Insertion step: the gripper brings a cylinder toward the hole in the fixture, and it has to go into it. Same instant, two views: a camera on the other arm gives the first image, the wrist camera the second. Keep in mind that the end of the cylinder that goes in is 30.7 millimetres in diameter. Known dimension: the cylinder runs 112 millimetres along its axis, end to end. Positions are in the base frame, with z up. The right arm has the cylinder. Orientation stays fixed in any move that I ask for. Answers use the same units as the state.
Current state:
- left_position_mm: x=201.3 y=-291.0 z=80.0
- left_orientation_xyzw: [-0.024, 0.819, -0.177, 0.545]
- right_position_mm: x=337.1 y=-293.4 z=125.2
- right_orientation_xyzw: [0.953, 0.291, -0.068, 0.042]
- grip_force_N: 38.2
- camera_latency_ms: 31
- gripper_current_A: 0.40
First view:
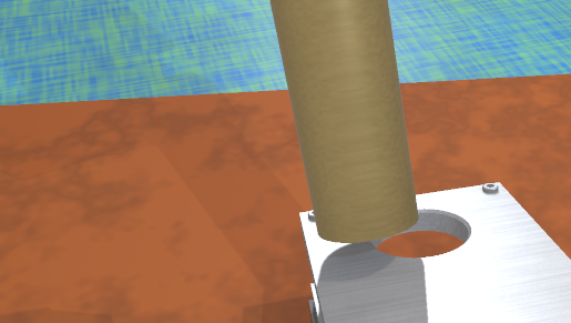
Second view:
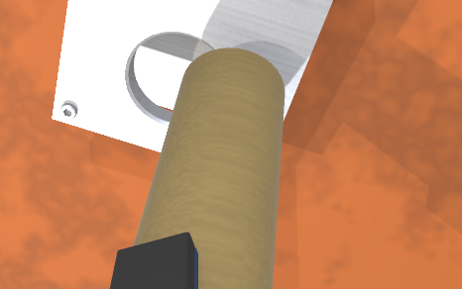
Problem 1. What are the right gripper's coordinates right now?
x=337.1 y=-293.4 z=125.2

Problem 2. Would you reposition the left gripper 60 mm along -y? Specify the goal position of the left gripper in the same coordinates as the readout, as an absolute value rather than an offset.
x=201.3 y=-351.0 z=80.0

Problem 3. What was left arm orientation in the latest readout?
[-0.024, 0.819, -0.177, 0.545]
